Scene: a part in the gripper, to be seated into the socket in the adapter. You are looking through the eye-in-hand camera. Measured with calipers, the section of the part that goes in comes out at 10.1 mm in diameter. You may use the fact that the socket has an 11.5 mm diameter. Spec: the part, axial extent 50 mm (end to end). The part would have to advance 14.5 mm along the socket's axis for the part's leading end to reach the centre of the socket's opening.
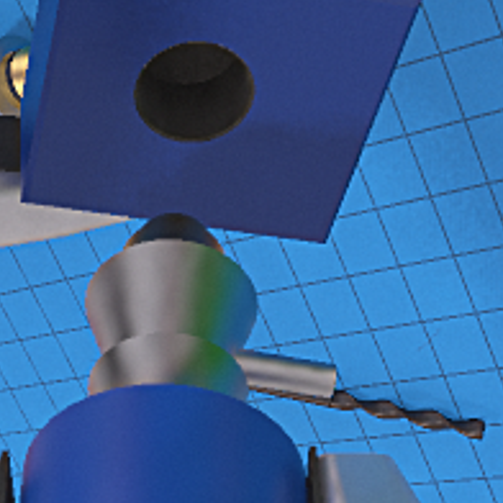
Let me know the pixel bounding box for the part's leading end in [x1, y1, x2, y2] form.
[138, 212, 209, 267]

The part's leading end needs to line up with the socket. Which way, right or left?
right

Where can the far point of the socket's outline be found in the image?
(198, 140)

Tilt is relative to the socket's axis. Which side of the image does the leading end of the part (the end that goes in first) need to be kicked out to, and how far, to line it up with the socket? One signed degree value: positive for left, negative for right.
5°

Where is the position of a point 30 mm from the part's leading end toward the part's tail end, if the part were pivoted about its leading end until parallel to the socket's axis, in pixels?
(197, 479)

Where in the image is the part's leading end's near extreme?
(171, 212)

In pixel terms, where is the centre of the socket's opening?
(194, 93)

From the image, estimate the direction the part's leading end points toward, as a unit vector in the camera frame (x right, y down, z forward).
[0.02, -0.77, 0.64]

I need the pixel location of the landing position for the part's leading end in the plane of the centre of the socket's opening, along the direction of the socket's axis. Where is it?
(165, 145)

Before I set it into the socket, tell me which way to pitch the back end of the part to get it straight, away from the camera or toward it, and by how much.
Away from the camera by 2°

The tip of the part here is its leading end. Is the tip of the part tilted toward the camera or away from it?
away

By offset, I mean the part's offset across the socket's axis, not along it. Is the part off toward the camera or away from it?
away

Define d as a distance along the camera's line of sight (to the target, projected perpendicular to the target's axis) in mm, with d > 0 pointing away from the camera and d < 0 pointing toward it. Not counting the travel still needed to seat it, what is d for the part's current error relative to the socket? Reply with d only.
5.9

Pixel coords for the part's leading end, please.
(174, 240)
